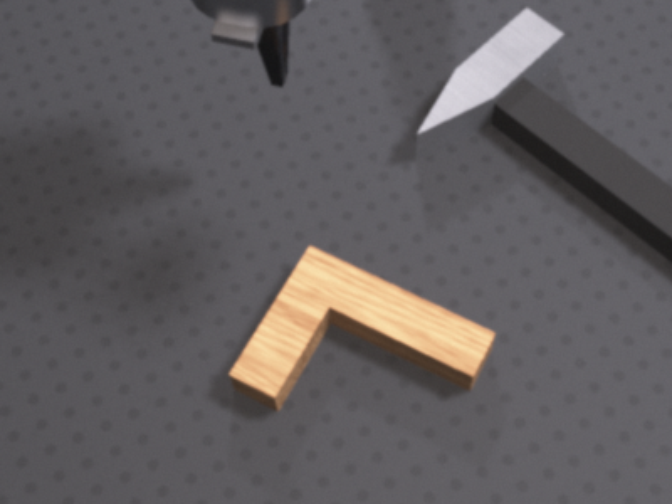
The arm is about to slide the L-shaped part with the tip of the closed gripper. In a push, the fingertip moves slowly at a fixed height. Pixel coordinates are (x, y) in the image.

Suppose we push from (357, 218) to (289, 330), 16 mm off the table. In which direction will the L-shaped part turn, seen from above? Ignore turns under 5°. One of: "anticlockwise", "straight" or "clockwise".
anticlockwise
